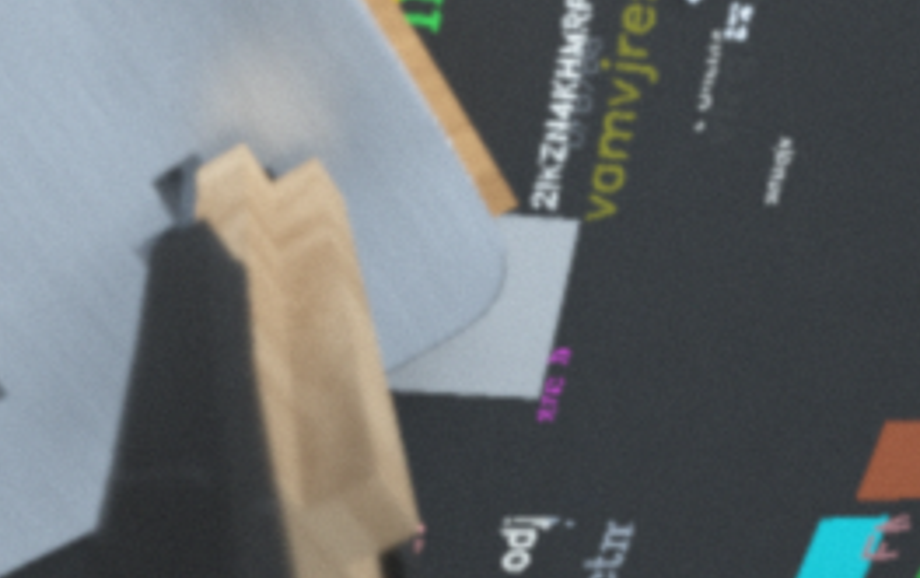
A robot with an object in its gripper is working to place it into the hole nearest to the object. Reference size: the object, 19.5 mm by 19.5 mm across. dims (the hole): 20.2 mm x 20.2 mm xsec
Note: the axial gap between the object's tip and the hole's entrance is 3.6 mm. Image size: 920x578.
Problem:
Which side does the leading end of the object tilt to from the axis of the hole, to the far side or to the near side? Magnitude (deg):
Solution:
1° to the near side
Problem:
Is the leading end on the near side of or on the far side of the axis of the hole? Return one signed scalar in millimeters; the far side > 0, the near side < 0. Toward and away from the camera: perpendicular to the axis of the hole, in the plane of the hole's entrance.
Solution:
-3.4
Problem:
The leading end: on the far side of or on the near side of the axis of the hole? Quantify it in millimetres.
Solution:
3.4 mm to the near side
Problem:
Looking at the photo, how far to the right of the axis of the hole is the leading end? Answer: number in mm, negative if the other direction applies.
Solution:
5.9
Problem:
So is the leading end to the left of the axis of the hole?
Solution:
no
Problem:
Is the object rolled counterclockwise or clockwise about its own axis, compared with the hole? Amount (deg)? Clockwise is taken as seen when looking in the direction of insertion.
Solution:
0°
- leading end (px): x=263, y=217
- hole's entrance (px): x=217, y=231
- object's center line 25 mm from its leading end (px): x=270, y=311
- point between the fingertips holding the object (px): x=279, y=358
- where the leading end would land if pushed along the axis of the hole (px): x=262, y=206
